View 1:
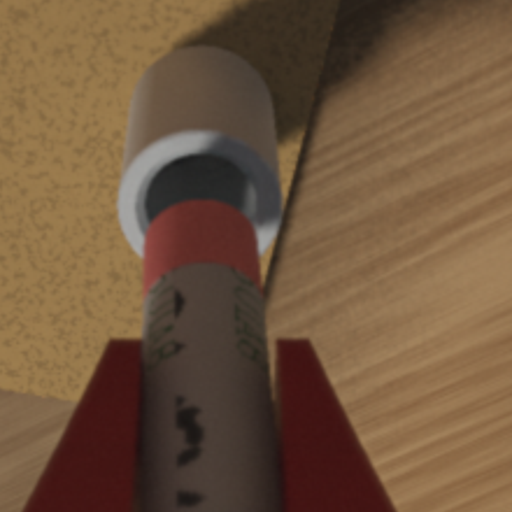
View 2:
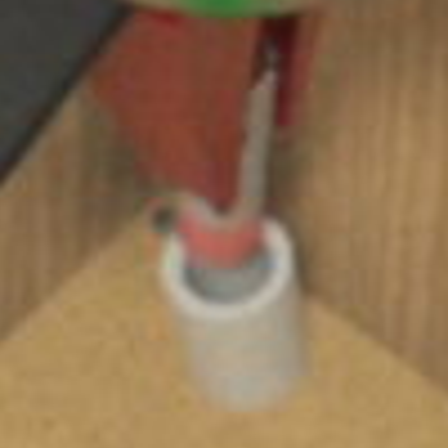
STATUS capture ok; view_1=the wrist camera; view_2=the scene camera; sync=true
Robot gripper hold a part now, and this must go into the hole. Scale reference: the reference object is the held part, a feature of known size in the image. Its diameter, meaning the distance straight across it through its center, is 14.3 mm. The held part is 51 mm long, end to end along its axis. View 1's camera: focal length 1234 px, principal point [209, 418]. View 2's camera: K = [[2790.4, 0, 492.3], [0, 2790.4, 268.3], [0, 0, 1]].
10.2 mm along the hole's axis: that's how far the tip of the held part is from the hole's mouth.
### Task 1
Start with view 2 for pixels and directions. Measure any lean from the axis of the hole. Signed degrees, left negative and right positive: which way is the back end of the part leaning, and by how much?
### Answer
+8°
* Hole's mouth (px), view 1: [200, 209]
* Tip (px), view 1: [200, 244]
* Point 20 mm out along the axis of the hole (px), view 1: [199, 286]
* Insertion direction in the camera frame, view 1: [0.00, -0.59, 0.81]
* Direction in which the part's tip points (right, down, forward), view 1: [-0.03, -0.72, 0.70]
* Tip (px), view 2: [217, 226]
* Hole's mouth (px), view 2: [226, 260]
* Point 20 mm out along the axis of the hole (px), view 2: [210, 193]
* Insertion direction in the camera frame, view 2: [0.04, 0.53, 0.85]
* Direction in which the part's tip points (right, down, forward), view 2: [-0.11, 0.48, 0.87]
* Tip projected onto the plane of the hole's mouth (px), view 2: [225, 259]
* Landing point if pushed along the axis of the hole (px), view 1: [201, 207]
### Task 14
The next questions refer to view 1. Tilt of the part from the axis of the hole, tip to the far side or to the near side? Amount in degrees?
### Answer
9° to the near side
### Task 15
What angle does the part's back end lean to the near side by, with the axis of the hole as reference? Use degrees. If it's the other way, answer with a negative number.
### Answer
-9
